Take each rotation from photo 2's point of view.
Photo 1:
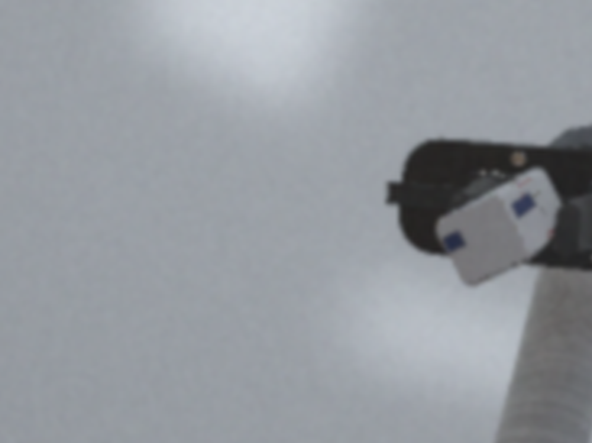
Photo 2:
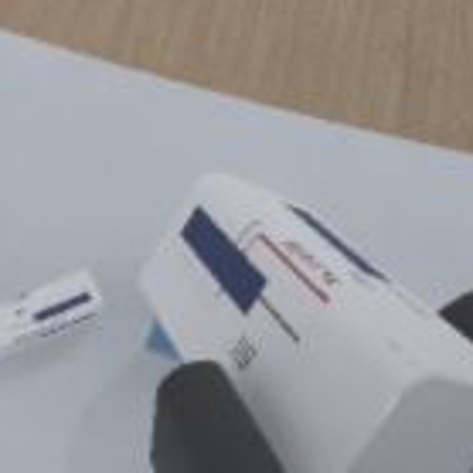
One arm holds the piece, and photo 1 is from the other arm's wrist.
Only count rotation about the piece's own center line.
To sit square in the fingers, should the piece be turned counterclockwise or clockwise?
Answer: Counterclockwise
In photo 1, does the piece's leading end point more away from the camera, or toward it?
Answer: Toward
